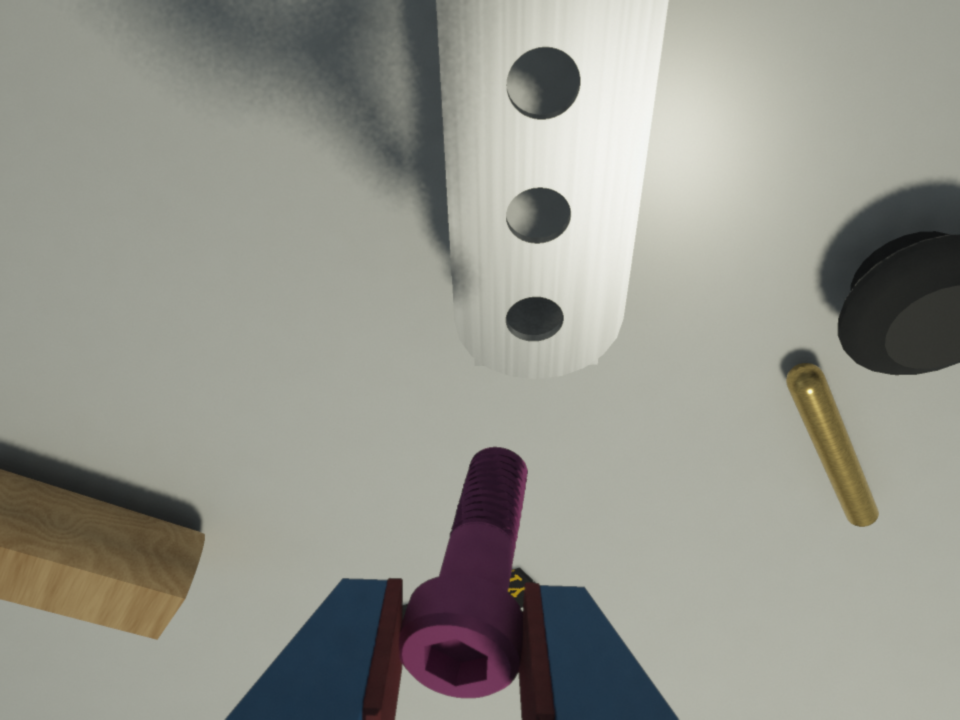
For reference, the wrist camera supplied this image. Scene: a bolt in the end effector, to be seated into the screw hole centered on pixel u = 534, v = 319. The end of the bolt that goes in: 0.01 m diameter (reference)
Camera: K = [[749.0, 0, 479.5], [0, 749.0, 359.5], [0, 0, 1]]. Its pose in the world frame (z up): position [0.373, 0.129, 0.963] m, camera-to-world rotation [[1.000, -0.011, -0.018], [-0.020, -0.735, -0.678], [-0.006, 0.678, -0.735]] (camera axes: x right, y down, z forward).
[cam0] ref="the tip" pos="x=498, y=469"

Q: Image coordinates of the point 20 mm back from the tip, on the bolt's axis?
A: x=479, y=557

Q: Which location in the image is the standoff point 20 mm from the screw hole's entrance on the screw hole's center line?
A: x=540, y=394

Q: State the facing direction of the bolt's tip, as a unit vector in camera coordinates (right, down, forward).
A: [0.16, -0.51, 0.85]

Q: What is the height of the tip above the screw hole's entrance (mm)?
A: 31.1 mm

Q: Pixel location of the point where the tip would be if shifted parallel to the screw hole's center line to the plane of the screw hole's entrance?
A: x=496, y=343

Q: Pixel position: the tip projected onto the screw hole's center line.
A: x=544, y=444

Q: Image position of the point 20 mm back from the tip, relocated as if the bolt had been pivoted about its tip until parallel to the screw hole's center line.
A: x=500, y=577

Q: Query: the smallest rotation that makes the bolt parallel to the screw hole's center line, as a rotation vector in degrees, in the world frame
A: [12, 9, 0]

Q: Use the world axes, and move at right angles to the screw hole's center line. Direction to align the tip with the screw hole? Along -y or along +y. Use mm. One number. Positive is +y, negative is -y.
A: 6.0

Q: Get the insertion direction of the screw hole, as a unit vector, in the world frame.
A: [0.00, 0.00, -1.00]

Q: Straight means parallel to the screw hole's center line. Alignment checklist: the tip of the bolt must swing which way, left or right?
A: left

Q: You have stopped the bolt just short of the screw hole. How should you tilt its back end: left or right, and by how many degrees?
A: Right, 8°

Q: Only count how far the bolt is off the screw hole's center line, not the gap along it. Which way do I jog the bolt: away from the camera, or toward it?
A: toward

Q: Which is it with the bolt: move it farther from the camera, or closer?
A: Move it closer to the camera, 5.7 mm.

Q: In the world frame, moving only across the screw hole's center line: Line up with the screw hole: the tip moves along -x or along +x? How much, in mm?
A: +x, 7.2 mm

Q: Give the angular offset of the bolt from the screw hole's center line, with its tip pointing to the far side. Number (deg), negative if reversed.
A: 12

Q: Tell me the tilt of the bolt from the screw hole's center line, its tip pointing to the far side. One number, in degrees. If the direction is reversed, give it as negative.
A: 12

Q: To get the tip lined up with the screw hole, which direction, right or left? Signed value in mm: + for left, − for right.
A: -7.5

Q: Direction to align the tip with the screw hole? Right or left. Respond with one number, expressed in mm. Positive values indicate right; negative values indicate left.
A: 7.5
